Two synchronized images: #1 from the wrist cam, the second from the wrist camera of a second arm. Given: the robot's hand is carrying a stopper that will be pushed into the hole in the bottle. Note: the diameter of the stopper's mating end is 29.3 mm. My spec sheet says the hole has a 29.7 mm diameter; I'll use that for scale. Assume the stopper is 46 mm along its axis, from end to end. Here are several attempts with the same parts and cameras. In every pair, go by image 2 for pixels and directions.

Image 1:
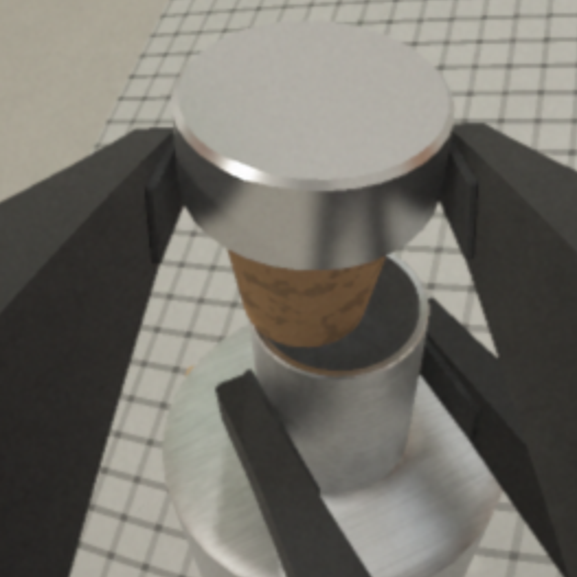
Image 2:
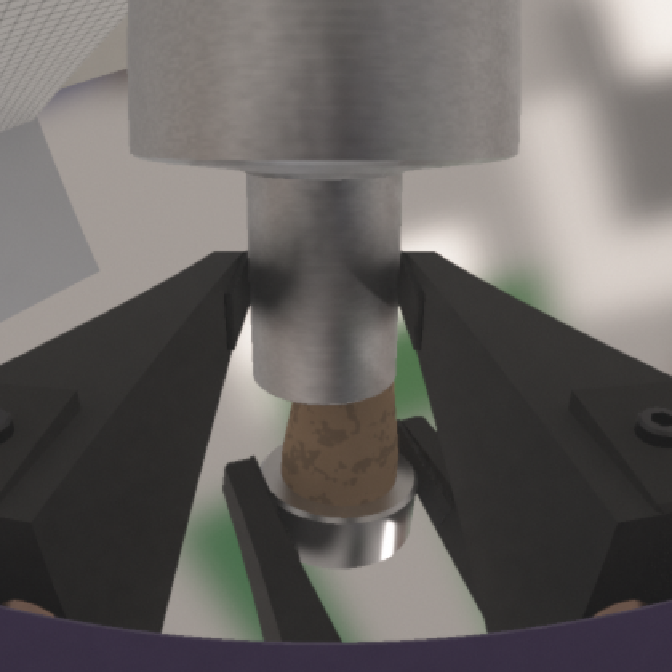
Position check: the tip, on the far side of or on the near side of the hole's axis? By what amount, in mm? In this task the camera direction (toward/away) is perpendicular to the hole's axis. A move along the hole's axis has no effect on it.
Far side, 3.5 mm
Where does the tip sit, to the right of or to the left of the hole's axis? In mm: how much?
Right, 5.2 mm

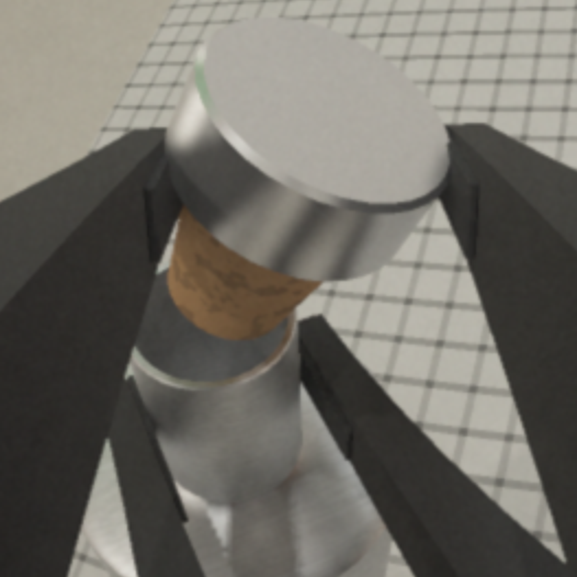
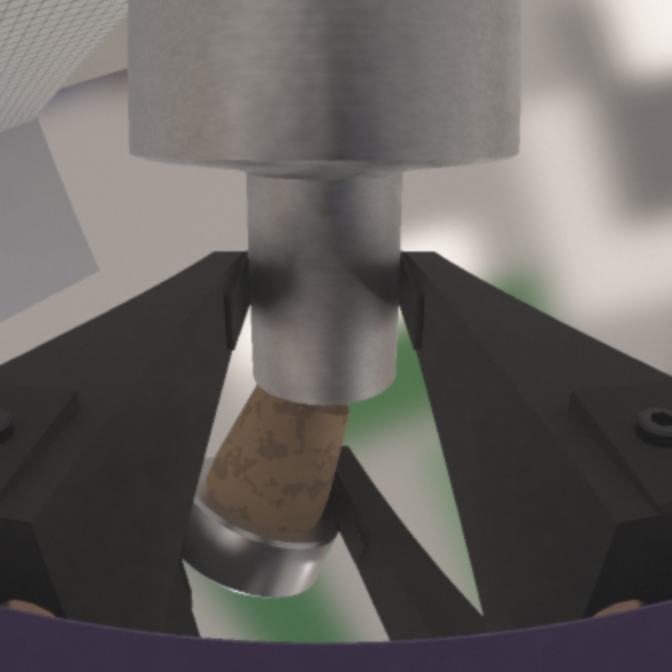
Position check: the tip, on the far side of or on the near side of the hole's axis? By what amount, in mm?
Far side, 0.3 mm
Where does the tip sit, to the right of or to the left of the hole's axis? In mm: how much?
Left, 4.3 mm

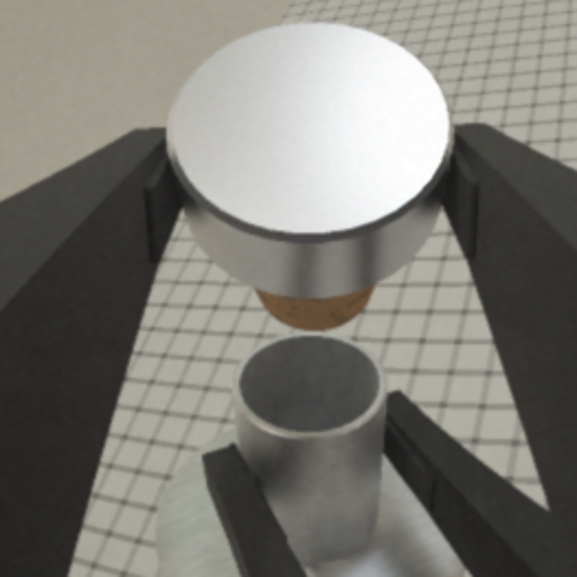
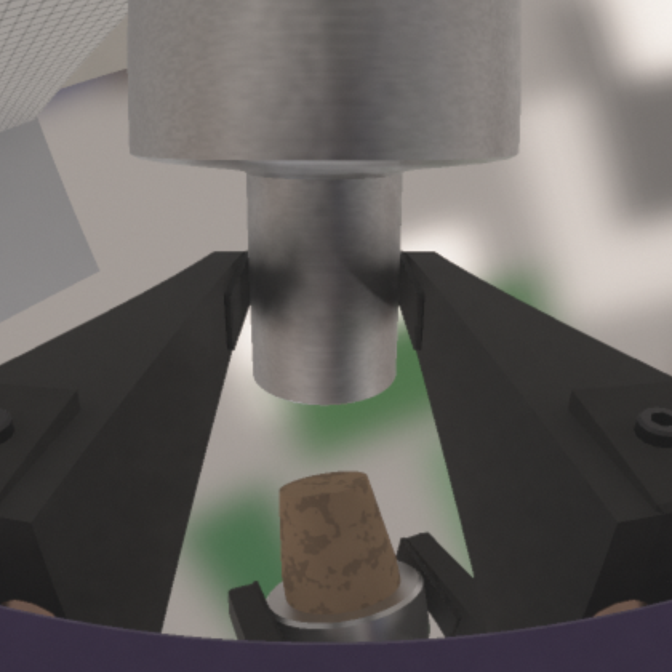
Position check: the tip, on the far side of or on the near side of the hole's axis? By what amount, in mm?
Near side, 2.9 mm
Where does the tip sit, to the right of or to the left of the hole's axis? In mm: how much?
Left, 0.3 mm

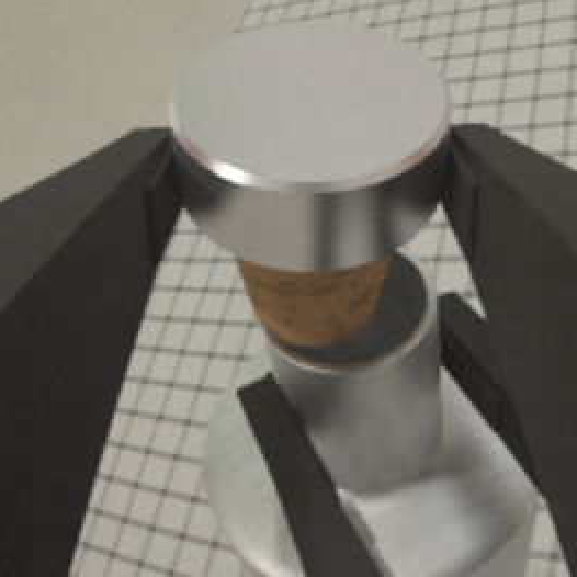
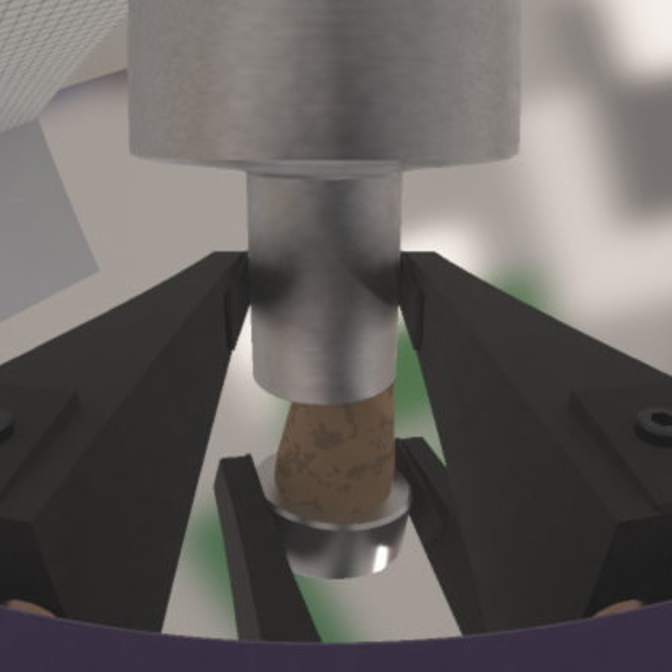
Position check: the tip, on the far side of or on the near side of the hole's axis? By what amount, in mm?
Far side, 2.5 mm
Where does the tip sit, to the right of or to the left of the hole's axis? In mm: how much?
Right, 5.4 mm
